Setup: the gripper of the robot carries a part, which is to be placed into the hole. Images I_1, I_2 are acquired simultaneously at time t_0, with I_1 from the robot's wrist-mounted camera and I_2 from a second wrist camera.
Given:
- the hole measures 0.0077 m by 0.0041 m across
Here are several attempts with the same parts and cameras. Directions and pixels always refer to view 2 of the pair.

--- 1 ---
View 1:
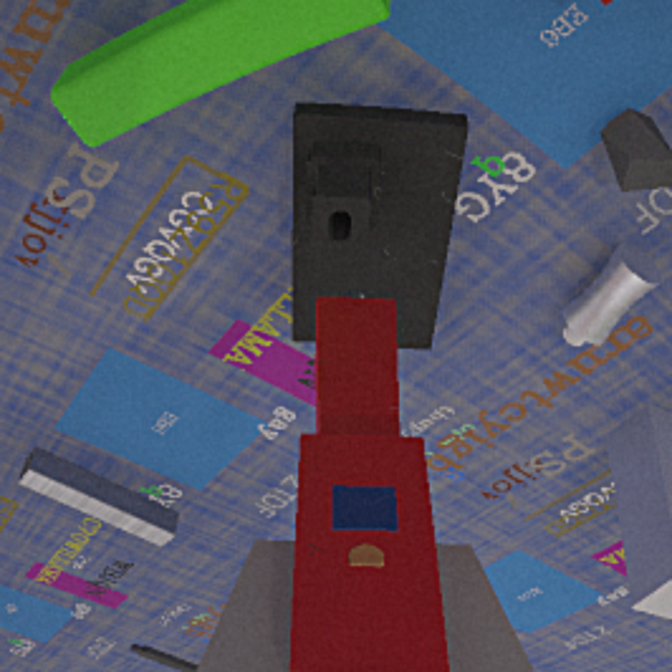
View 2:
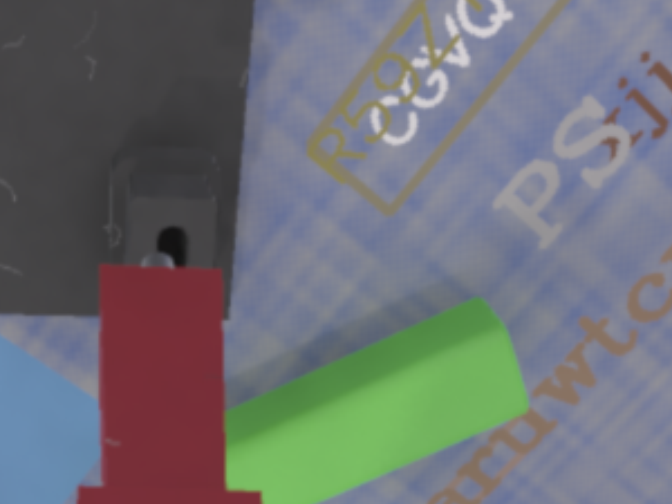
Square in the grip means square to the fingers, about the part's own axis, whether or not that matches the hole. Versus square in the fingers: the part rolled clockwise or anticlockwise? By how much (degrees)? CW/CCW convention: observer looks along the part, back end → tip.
0 degrees

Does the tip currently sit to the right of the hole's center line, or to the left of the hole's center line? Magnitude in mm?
2.5 mm left

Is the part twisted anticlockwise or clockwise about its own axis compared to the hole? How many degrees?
0 degrees
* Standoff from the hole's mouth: 19.9 mm

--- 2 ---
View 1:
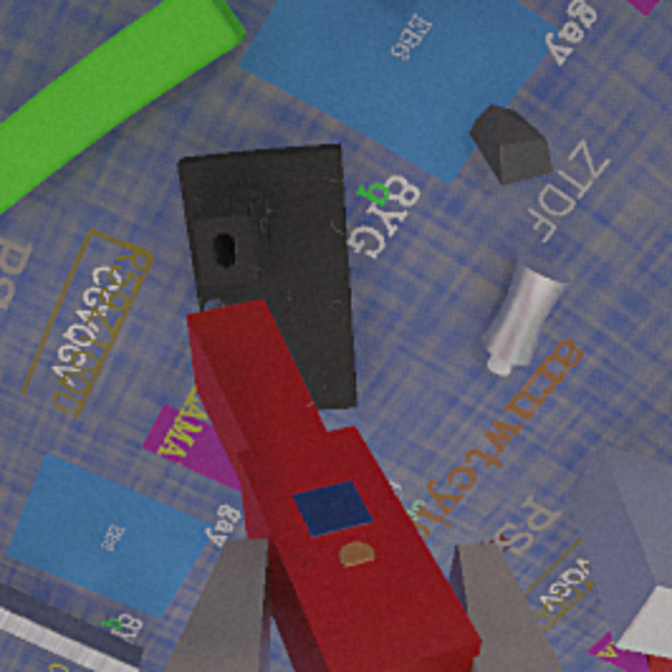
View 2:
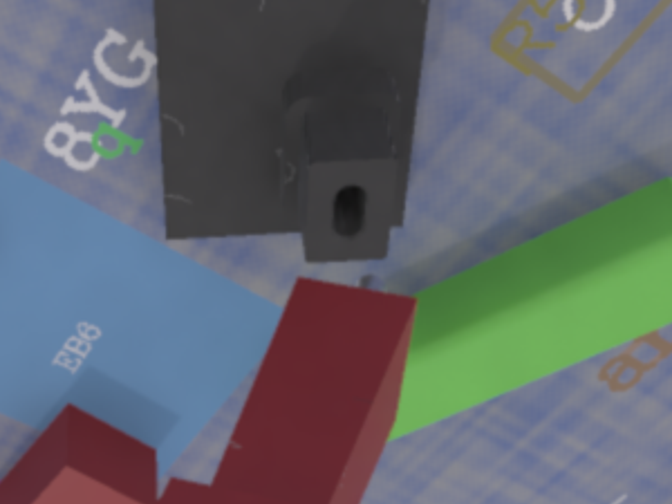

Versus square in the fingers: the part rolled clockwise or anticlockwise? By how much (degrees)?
2 degrees anticlockwise

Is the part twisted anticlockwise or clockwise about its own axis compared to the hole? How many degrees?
3 degrees clockwise
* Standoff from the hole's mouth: 23.7 mm

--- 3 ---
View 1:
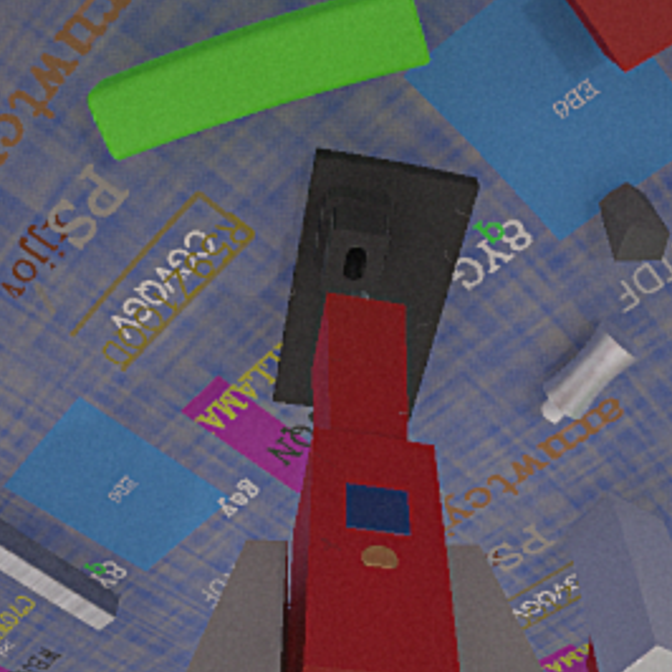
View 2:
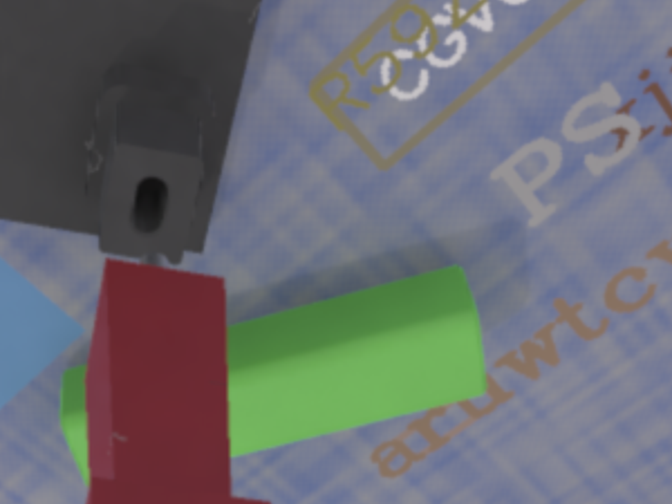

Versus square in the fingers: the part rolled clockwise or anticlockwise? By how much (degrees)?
8 degrees clockwise

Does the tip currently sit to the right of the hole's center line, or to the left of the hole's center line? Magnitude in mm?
0.1 mm left

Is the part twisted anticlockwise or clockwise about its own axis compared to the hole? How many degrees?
0 degrees
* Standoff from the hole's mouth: 17.3 mm

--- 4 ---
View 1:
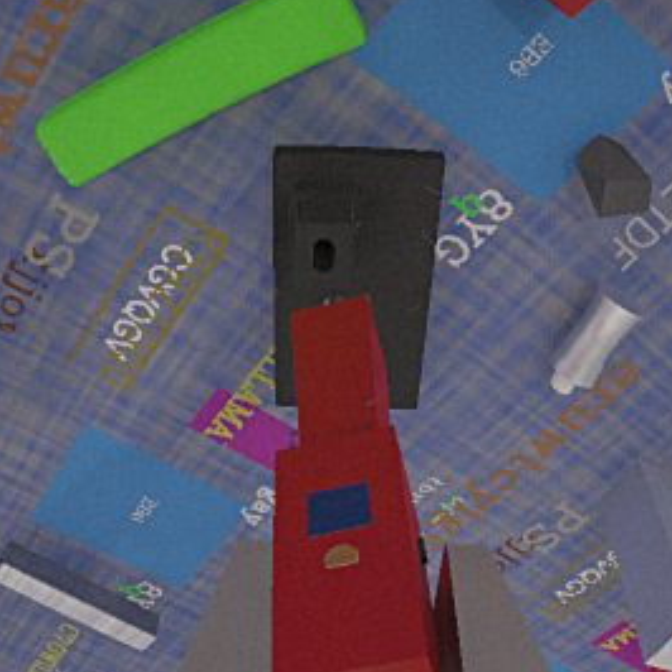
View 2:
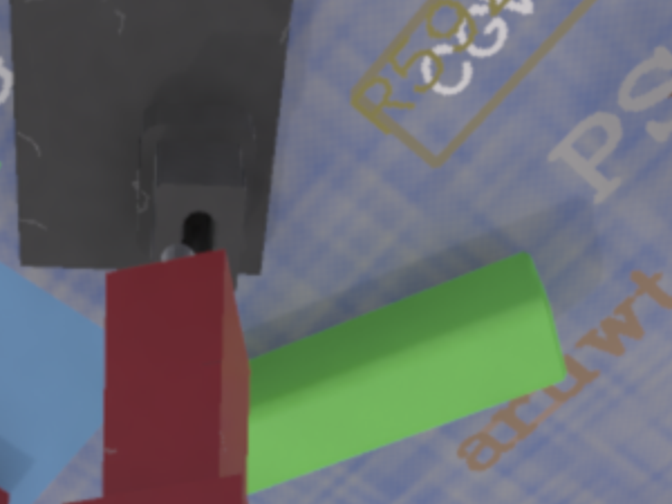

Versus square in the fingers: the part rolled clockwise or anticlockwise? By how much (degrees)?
16 degrees anticlockwise

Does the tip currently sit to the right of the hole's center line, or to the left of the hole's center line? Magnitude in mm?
2.3 mm left

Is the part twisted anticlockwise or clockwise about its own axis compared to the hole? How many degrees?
16 degrees anticlockwise
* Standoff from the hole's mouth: 14.6 mm

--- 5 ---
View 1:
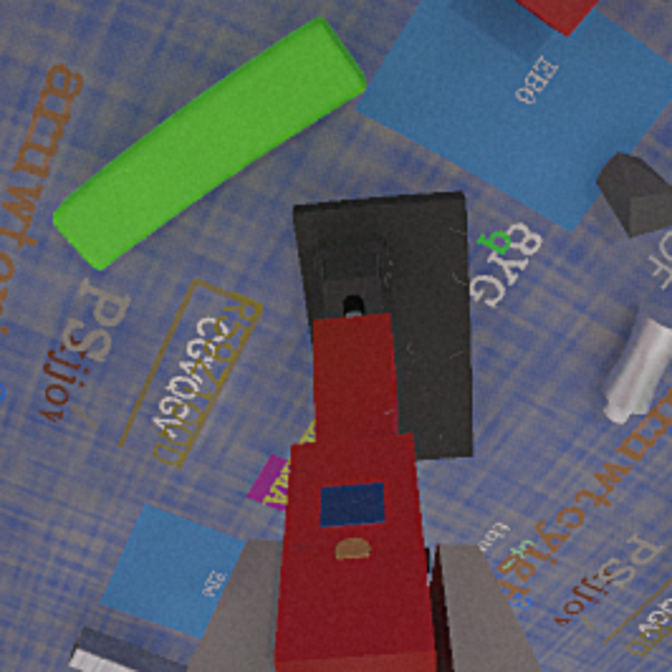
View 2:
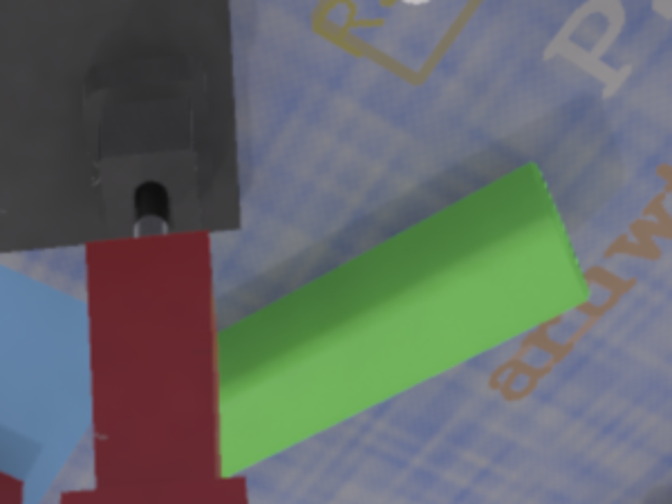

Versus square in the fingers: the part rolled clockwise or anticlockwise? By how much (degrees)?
8 degrees anticlockwise

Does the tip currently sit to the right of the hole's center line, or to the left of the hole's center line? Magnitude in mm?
0.1 mm left

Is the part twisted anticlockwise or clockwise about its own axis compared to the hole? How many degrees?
0 degrees
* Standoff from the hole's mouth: 6.4 mm

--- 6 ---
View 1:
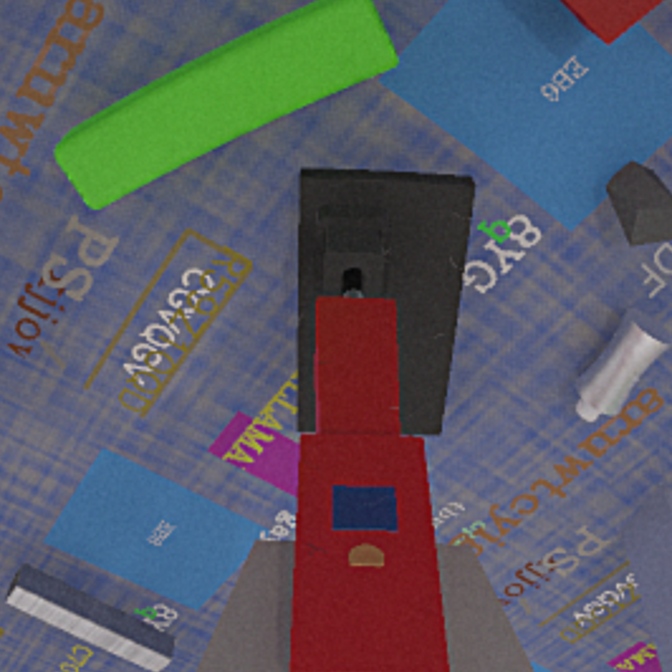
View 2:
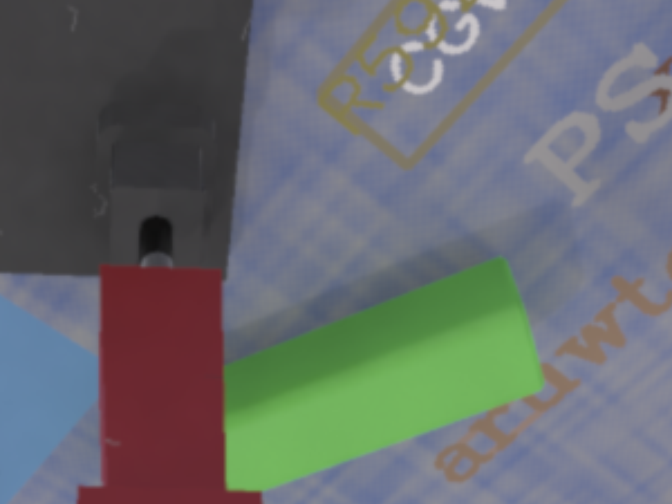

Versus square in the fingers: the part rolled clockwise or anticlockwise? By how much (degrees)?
0 degrees

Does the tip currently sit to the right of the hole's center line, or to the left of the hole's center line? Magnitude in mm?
0.0 mm

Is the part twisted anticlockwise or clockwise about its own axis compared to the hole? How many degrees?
0 degrees
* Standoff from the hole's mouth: 7.7 mm
